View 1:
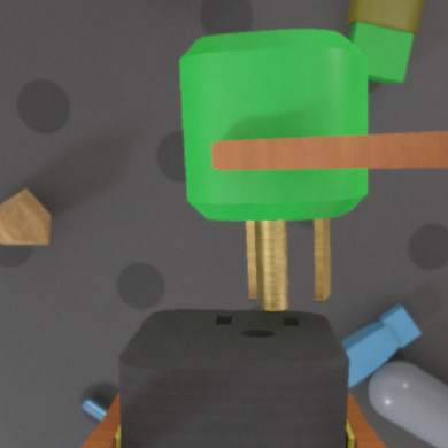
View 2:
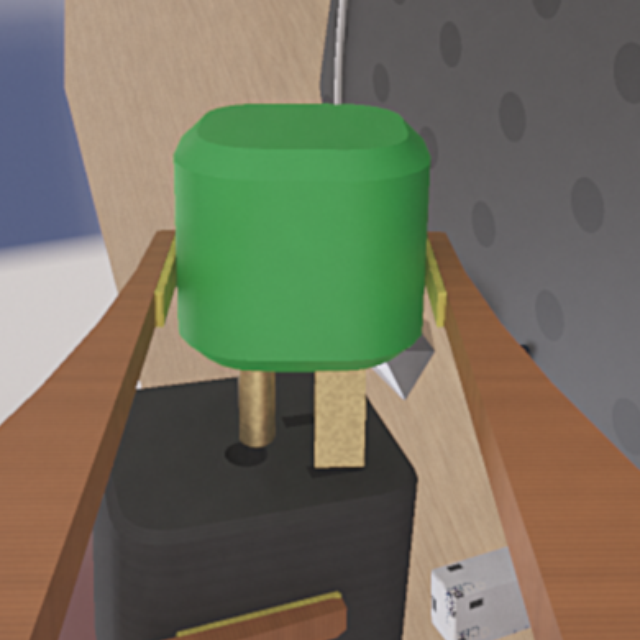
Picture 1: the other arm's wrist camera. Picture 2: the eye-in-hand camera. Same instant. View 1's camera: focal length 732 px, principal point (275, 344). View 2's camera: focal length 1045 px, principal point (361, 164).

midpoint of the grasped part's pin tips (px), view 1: (283, 304)
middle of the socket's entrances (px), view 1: (257, 326)
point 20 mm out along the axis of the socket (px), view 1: (259, 215)
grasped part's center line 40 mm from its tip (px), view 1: (277, 71)
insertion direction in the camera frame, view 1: [-0.02, 0.97, 0.23]
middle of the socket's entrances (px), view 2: (286, 447)
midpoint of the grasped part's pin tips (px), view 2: (300, 440)
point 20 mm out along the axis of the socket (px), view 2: (293, 321)
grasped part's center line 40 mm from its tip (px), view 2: (302, 159)
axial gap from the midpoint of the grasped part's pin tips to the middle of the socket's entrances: 4.2 mm
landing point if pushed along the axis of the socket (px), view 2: (298, 466)
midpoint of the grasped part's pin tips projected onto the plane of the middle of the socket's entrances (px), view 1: (282, 326)
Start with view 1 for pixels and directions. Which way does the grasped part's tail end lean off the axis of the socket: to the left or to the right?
left
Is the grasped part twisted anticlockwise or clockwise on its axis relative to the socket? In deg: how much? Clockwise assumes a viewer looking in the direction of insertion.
clockwise, 17°
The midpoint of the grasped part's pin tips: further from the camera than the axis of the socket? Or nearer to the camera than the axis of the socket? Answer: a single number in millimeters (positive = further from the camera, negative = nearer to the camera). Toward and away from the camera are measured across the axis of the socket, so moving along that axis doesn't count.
0.5
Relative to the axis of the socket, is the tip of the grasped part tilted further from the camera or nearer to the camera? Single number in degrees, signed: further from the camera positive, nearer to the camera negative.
1
